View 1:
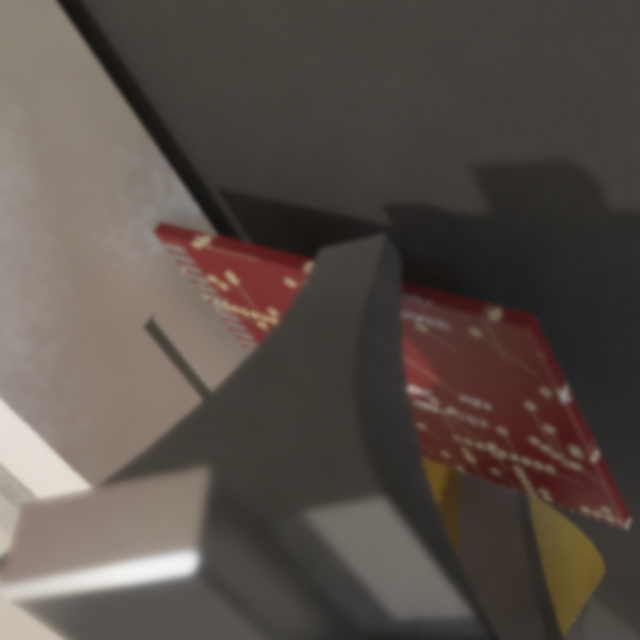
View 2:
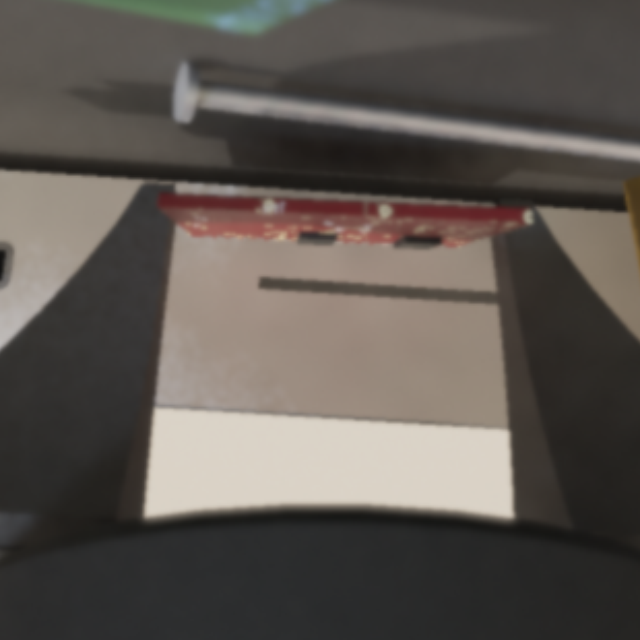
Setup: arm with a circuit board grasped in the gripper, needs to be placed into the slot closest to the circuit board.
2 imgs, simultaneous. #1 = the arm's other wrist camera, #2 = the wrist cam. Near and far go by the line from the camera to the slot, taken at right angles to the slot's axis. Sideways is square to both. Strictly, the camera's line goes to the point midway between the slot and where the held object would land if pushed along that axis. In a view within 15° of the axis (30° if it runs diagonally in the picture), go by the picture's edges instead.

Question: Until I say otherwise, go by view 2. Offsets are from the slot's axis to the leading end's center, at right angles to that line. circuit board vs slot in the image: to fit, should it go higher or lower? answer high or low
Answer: low
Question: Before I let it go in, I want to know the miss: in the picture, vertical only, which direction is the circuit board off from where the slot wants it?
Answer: Up
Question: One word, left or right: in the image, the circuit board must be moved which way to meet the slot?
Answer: right
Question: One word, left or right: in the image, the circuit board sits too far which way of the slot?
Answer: left
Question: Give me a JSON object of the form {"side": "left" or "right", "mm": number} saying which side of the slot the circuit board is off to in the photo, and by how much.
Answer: {"side": "left", "mm": 10.4}
